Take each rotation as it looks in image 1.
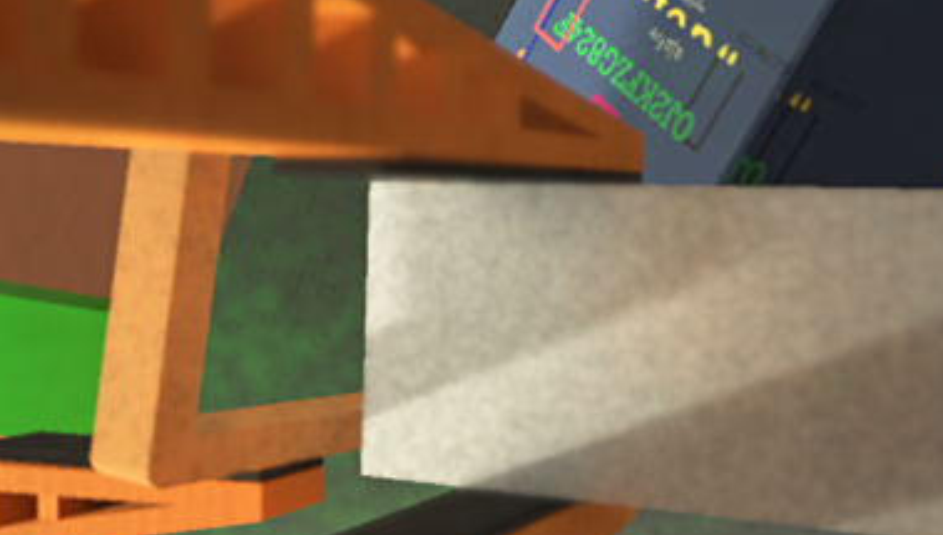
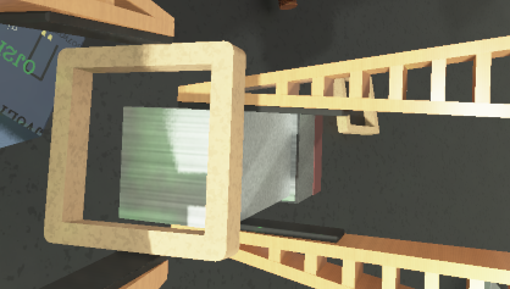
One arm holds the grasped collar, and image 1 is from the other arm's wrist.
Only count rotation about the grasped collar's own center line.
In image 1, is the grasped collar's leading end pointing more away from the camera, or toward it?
toward
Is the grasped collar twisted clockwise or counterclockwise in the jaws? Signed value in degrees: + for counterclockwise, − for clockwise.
-2.0
